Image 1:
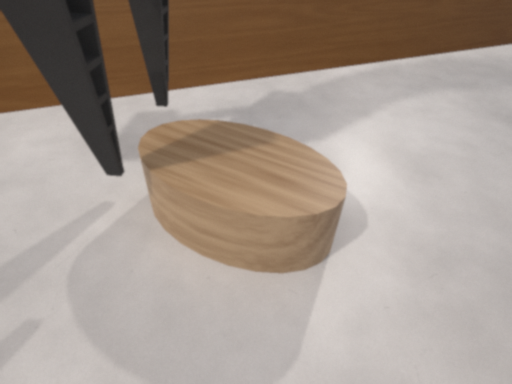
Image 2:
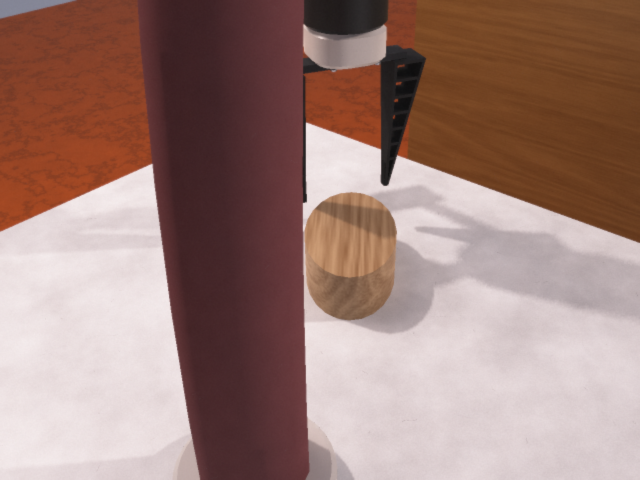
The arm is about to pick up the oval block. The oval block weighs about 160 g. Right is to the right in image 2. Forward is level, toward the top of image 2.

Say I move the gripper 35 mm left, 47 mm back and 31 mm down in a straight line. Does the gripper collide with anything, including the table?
Yes.
